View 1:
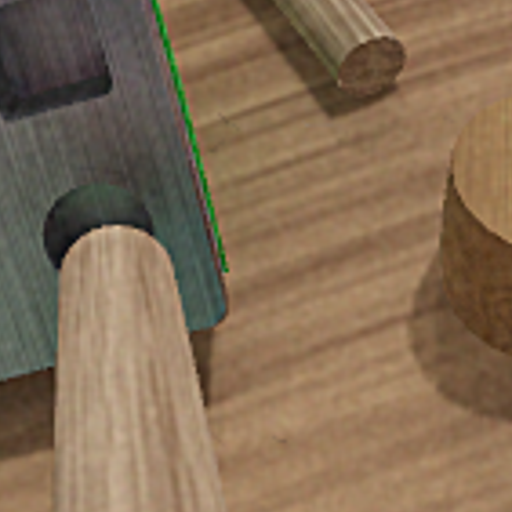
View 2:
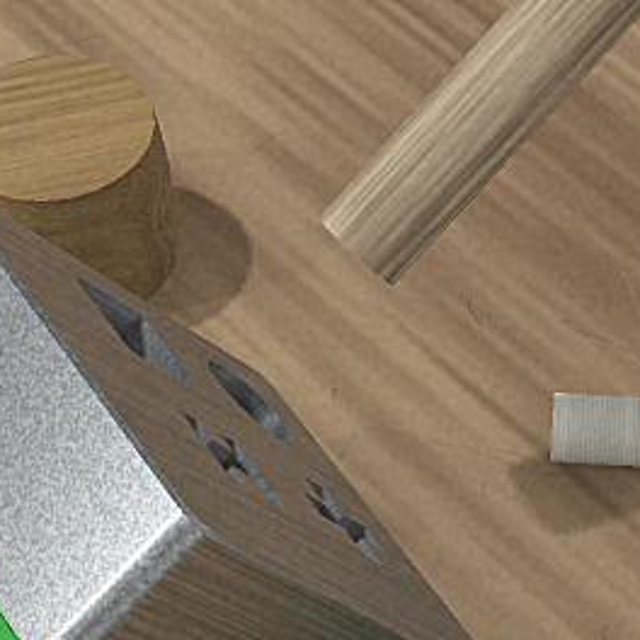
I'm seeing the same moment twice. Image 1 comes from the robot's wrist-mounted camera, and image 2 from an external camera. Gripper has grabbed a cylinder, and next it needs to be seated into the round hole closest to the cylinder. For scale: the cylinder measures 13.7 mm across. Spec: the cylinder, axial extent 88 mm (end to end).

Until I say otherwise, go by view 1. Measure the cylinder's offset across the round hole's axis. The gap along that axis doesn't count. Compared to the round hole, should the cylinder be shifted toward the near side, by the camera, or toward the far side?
Toward the far side, 2.9 mm.

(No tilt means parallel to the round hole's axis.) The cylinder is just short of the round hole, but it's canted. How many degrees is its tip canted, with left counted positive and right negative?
+3°

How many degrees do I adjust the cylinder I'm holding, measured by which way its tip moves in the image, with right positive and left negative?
3°

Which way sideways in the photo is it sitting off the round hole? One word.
right

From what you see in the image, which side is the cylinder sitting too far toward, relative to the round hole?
The right

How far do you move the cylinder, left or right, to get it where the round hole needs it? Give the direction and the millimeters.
2.8 mm left
